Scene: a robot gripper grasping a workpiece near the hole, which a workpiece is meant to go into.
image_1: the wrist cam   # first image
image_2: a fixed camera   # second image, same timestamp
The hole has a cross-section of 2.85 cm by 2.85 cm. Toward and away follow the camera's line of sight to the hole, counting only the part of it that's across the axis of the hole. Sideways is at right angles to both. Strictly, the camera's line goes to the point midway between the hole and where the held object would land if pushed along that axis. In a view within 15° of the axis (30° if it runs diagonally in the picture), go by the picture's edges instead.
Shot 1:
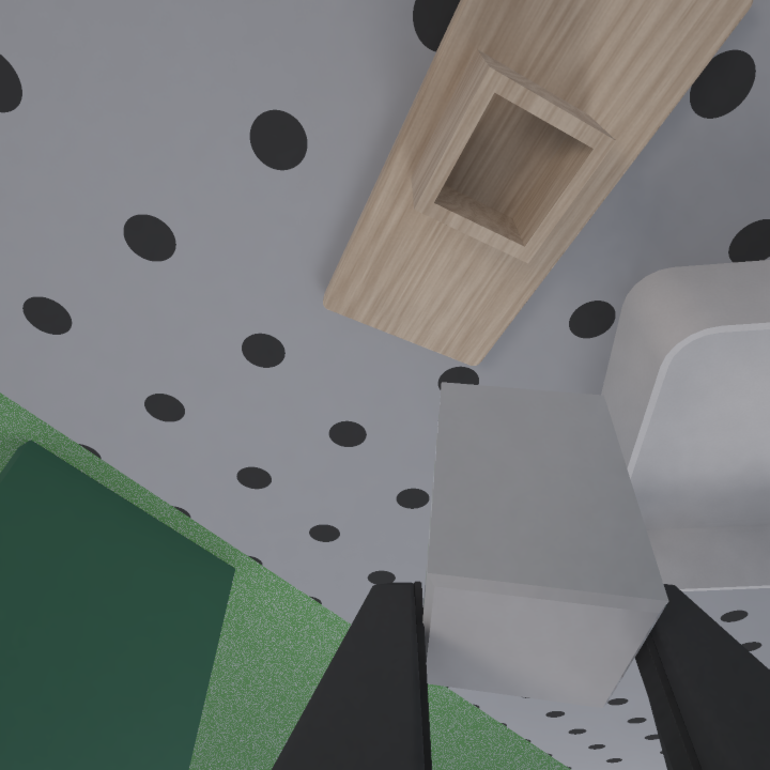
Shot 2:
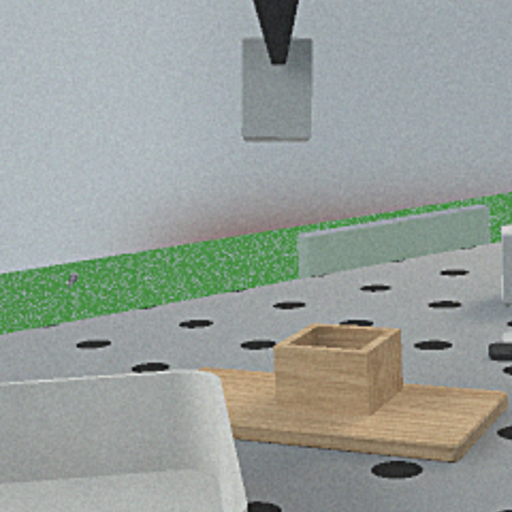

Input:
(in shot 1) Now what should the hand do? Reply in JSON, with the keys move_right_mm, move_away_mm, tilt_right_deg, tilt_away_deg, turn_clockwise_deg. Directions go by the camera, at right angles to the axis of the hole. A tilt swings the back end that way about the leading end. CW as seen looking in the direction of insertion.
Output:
{"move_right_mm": 17.3, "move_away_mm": -13.4, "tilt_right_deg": 5, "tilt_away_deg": 6, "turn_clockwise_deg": 26}
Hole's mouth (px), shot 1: (511, 176)
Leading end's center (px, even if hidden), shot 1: (509, 442)
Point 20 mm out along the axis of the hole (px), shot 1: (527, 209)
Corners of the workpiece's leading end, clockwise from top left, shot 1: (447, 383), (595, 395), (564, 494), (437, 481)
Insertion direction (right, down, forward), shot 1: [0.00, -0.66, 0.75]
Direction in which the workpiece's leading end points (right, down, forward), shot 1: [0.13, -0.60, 0.79]
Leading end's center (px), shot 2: (276, 140)
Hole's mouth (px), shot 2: (338, 337)
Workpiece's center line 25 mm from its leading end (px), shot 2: (276, 72)
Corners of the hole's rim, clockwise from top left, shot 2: (287, 344), (317, 326), (388, 330), (360, 349)
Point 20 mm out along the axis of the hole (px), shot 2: (336, 284)
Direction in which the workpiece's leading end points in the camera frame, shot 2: [-0.01, 1.00, 0.06]
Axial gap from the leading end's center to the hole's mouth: 72.8 mm
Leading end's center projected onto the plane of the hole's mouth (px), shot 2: (285, 333)
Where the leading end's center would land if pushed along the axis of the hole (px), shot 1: (463, 247)
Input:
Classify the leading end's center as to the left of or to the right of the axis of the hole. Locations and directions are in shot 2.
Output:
Left
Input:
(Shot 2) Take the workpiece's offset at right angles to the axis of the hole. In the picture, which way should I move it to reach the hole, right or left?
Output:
right
